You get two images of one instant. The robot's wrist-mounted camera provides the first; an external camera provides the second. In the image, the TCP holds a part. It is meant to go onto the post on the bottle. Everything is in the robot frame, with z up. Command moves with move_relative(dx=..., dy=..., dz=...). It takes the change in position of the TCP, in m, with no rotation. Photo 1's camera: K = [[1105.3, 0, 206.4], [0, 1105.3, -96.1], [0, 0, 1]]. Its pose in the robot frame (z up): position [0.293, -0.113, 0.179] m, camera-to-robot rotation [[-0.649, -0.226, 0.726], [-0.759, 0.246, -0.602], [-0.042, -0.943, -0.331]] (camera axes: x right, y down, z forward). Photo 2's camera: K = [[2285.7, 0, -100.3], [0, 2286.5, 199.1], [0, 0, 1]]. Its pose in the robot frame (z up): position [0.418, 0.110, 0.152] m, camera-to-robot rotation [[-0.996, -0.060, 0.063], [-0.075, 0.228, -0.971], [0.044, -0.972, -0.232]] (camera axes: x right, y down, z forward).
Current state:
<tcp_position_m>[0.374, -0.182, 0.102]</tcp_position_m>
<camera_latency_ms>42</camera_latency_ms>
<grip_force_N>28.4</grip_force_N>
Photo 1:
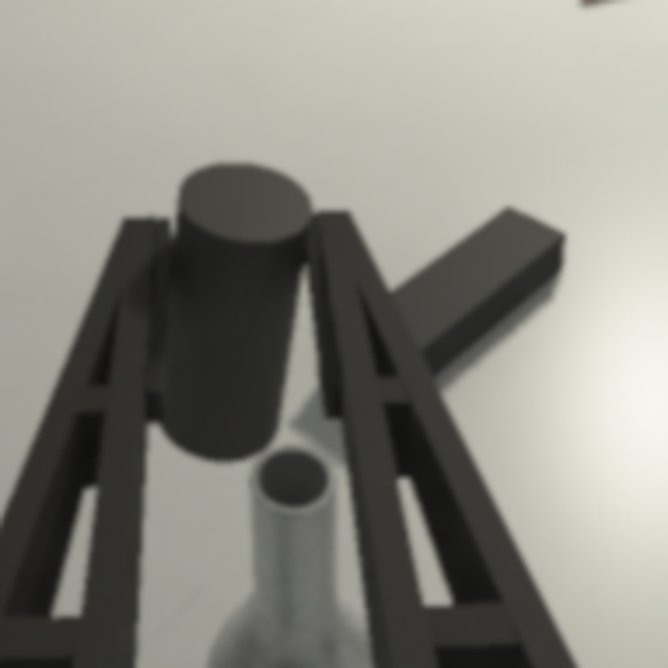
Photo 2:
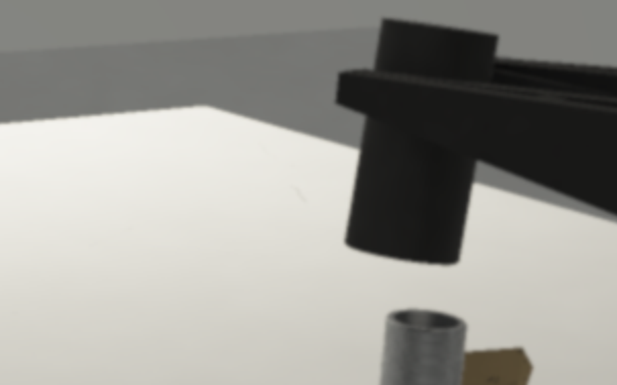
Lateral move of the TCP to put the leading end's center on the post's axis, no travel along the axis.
move_relative(dx=-0.005, dy=-0.007, dz=0.000)
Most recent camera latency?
42 ms
